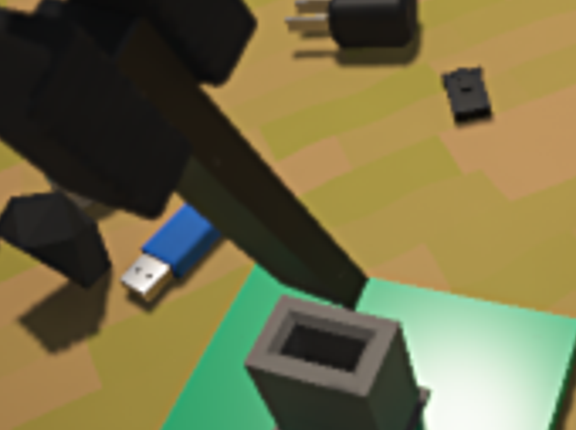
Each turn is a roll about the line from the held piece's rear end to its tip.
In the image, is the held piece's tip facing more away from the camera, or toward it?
Away
